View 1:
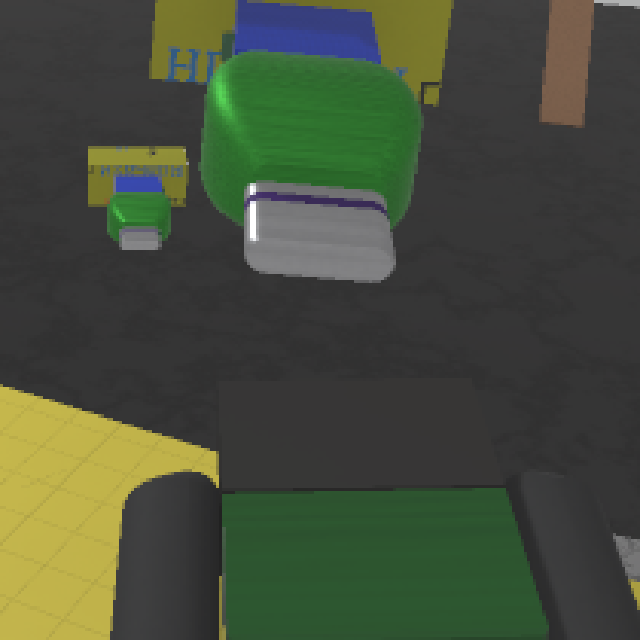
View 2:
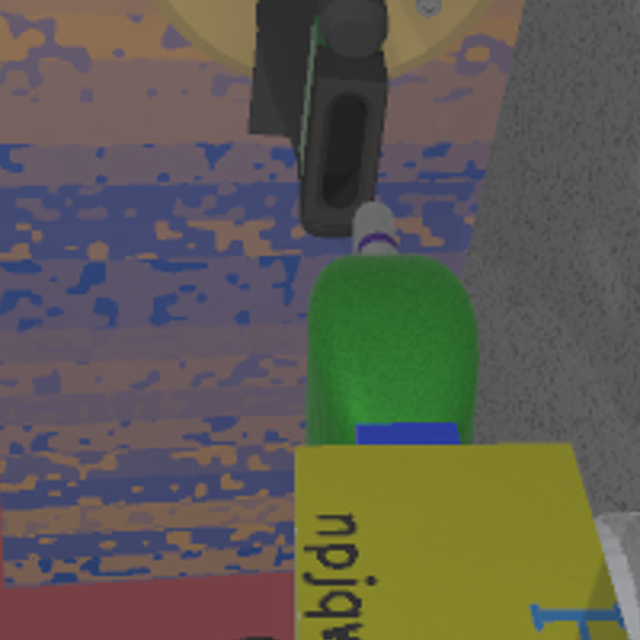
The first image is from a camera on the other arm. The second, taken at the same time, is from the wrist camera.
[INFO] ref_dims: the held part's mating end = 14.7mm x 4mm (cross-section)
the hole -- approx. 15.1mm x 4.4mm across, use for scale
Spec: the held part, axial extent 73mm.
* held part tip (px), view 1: (319, 260)
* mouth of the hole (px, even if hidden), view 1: (343, 422)
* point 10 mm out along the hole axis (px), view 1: (330, 342)
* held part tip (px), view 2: (371, 260)
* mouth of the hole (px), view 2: (344, 155)
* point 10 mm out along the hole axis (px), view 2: (348, 191)
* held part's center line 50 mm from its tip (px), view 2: (414, 620)
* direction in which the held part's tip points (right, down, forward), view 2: [-0.04, -0.39, 0.92]
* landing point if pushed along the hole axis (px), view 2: (359, 161)
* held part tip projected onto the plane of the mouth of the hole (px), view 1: (349, 442)
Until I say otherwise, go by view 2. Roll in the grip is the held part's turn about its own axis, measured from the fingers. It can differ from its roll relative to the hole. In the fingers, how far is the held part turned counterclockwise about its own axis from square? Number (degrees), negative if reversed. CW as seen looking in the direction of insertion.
0
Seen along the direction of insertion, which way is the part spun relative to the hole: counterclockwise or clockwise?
It's spun counterclockwise.
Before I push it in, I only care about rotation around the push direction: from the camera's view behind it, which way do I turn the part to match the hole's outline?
Clockwise
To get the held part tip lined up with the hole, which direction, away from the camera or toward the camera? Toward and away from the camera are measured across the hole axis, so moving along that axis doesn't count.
toward
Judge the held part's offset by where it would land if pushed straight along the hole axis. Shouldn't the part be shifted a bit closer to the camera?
Yes
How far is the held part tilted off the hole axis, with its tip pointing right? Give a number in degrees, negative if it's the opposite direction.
0
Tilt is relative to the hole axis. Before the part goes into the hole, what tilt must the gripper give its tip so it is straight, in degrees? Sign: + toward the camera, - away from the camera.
-3°
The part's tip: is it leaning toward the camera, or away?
toward
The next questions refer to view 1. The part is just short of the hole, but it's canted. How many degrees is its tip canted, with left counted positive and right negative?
+3°
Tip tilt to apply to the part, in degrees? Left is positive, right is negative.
-3°
